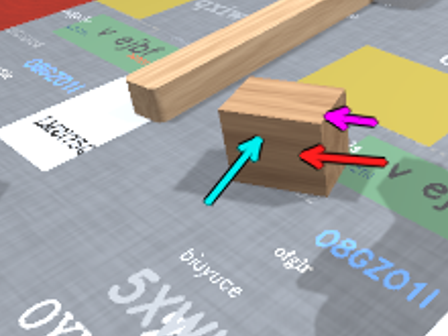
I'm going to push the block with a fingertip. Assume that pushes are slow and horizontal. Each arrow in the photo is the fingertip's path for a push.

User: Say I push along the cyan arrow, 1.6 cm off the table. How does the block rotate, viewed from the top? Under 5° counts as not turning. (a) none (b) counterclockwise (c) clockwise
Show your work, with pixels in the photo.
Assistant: The push goes from (208, 201) to (258, 140).
In the photo, it goes mostly up.
The center of mass is at (287, 135). Projected to the push's height, it's at (288, 140).
The push's line passes left of the center of mass.
Pushing up, left of the center of mass, turns it clockwise.
Answer: c
